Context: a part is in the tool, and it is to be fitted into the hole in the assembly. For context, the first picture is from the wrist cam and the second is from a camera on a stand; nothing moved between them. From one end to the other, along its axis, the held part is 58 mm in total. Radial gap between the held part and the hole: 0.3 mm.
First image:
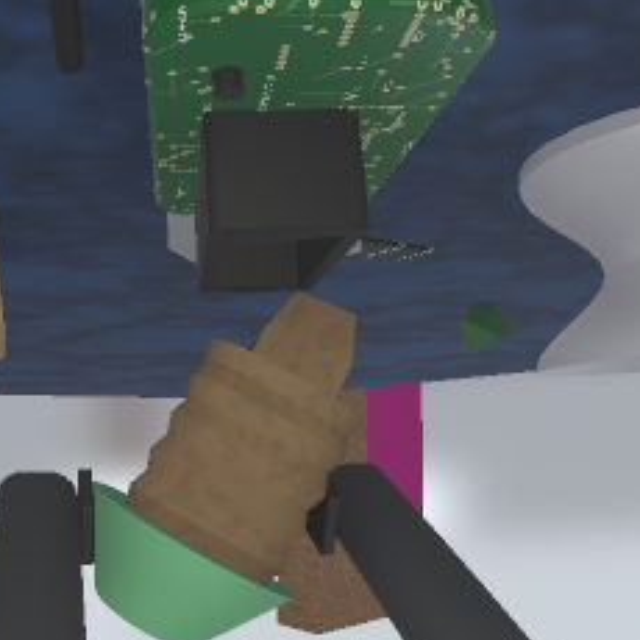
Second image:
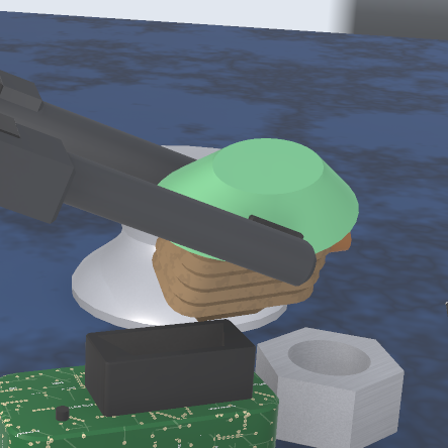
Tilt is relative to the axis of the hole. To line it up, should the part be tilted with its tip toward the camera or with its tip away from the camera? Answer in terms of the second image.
Tilt it 29° with its tip toward the camera.
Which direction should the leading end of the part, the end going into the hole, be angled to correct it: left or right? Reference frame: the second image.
right
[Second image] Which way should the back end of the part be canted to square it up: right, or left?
It should be canted left.
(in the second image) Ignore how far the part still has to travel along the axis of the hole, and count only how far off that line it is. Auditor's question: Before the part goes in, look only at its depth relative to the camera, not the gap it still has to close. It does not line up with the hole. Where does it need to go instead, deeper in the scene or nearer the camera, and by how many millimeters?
Nearer the camera, 16.6 mm
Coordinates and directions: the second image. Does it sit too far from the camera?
Yes.
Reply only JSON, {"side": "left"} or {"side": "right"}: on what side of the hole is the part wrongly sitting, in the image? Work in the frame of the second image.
{"side": "right"}
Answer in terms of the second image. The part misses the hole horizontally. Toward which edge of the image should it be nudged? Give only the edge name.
left
